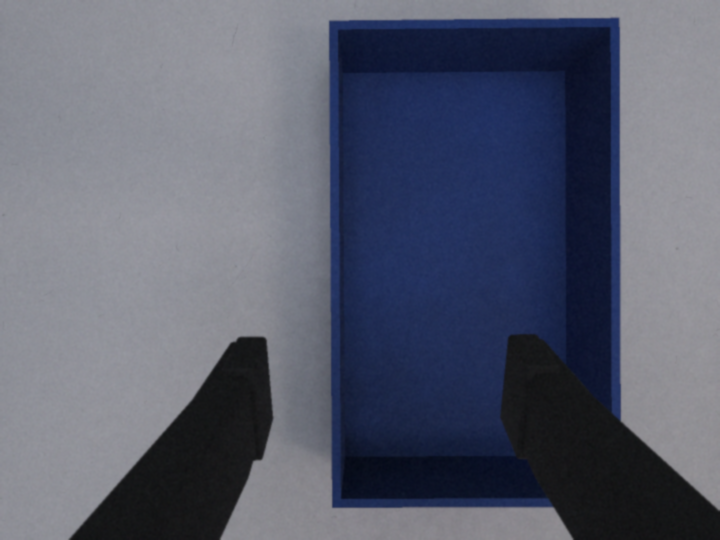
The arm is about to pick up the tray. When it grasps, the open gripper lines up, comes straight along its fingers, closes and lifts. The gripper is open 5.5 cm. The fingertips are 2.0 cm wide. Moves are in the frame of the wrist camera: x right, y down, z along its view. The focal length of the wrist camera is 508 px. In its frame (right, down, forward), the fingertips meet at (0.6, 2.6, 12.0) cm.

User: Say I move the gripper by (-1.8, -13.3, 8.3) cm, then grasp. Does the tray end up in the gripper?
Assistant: No
